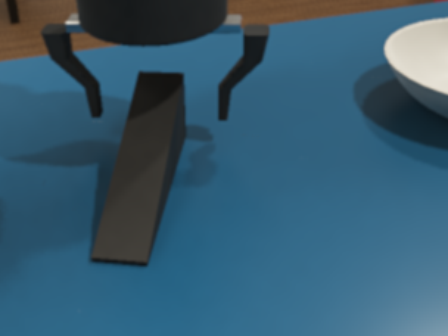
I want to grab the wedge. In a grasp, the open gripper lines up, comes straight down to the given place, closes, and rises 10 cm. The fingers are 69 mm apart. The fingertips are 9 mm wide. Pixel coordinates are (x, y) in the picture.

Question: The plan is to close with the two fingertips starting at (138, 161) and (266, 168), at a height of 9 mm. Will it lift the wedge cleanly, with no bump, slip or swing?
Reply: No.
